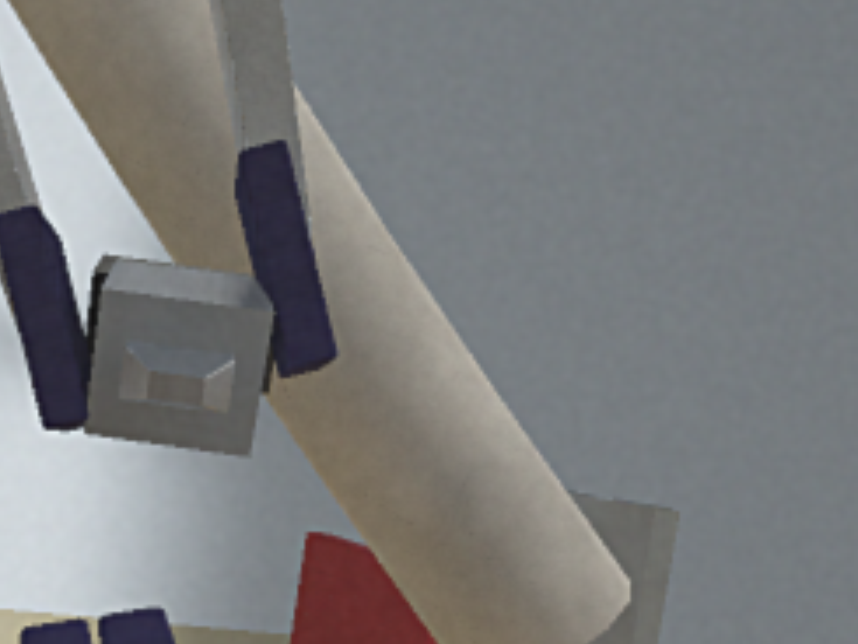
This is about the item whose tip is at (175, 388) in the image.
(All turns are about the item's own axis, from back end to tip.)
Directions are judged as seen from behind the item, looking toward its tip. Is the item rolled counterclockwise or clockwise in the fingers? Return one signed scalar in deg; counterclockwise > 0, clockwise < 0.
22

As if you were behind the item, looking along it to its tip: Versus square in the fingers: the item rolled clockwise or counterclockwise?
Counterclockwise
